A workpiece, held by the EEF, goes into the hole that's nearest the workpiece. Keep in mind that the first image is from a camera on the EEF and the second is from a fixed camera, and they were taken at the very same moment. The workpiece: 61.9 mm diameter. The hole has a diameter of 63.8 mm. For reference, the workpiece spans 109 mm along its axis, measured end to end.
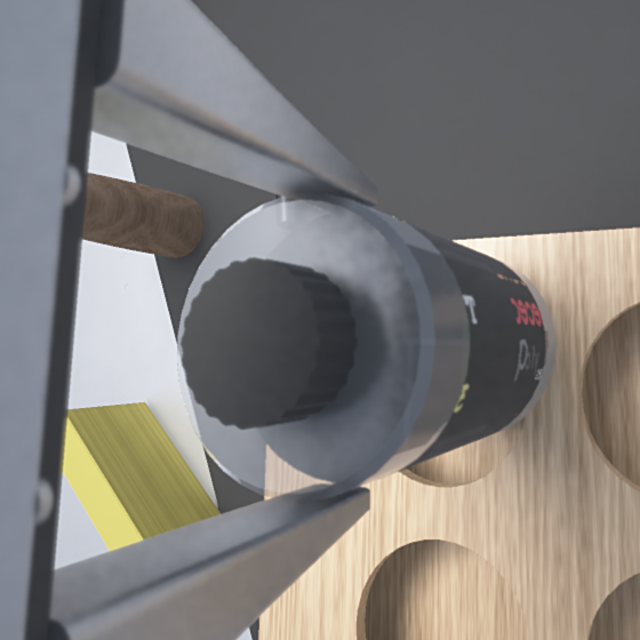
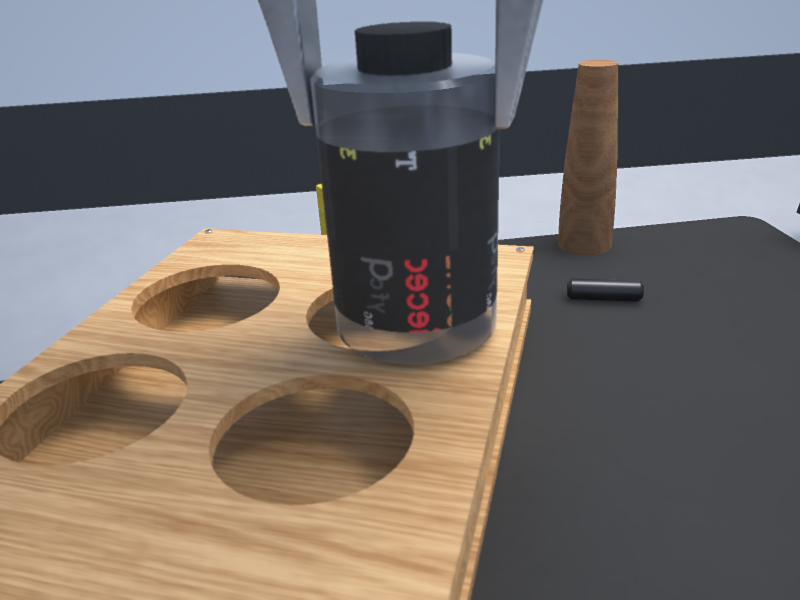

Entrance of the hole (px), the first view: [440, 392]
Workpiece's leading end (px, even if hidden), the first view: [469, 344]
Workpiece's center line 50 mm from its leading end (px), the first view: [400, 343]
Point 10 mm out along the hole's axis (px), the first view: [427, 394]
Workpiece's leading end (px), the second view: [416, 324]
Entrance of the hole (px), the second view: [383, 309]
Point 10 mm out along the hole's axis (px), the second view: [382, 288]
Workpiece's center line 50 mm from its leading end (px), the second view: [410, 202]
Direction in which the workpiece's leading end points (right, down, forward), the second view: [0.05, 0.88, 0.46]
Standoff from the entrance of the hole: 1 mm
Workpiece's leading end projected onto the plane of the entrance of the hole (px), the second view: [416, 327]
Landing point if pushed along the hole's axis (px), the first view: [470, 344]
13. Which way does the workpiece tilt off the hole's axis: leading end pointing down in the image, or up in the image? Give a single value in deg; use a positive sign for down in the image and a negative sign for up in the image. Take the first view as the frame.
0
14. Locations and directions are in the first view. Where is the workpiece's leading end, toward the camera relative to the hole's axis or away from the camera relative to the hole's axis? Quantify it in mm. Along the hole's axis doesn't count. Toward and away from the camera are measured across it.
Toward, 13 mm
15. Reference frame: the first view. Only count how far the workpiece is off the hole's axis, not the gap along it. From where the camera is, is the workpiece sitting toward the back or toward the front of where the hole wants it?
front
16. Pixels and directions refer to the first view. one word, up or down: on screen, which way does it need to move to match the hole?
down
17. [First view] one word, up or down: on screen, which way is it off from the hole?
up
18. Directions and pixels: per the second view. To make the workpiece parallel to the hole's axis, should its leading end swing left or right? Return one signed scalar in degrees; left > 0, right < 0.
0
